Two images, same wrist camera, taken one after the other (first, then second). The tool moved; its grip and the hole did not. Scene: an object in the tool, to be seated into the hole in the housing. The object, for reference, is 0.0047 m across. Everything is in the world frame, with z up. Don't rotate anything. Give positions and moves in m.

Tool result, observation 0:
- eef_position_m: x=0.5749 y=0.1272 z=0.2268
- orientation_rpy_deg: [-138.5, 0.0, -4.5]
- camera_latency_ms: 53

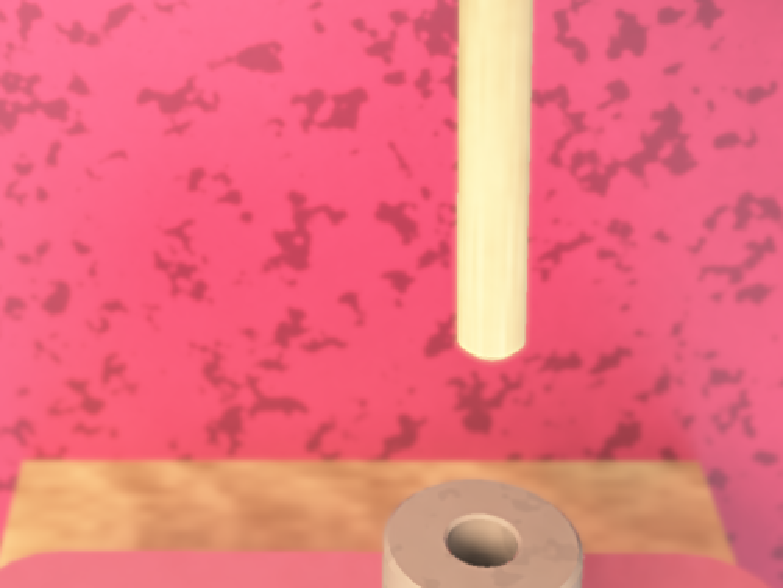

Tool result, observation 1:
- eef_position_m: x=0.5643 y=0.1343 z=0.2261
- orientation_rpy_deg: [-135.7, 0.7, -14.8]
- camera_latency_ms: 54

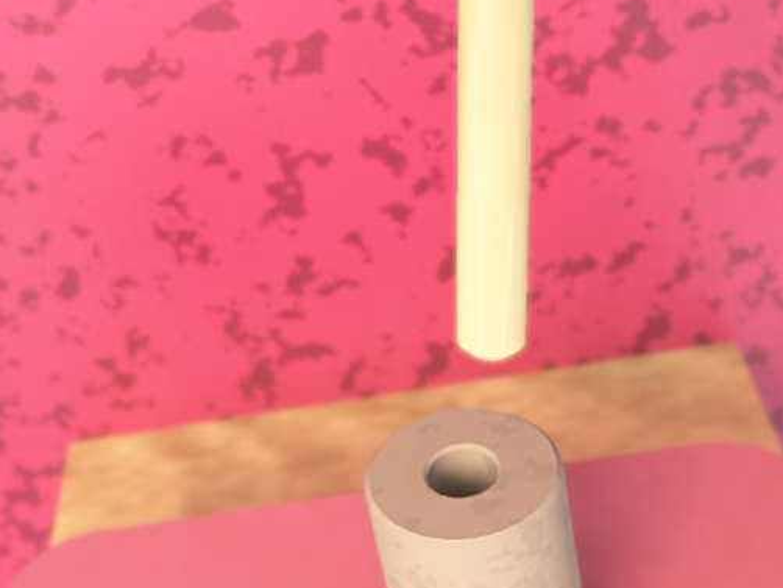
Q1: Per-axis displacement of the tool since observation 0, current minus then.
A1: x=-0.0106 y=0.0071 z=-0.0007
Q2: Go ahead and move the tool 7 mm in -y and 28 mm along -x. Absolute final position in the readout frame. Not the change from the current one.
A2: x=0.5363 y=0.1273 z=0.2261
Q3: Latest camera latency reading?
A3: 54 ms
